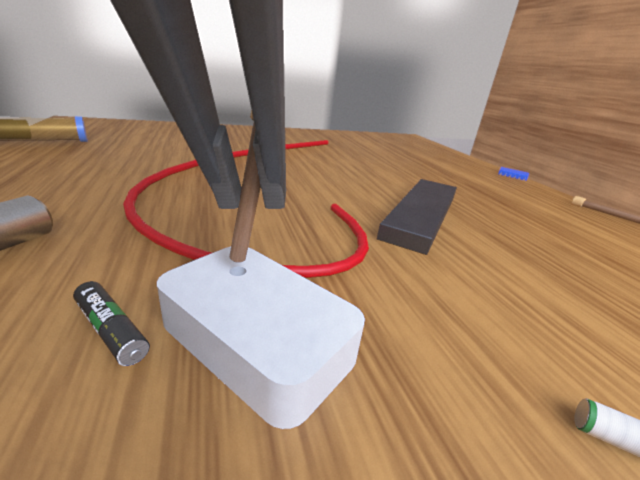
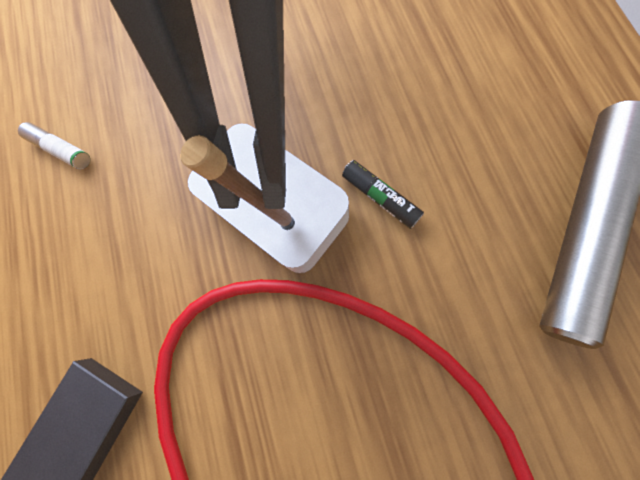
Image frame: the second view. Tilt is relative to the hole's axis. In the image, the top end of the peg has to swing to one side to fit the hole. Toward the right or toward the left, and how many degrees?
Toward the right, 10°

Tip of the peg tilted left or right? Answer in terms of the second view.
Right
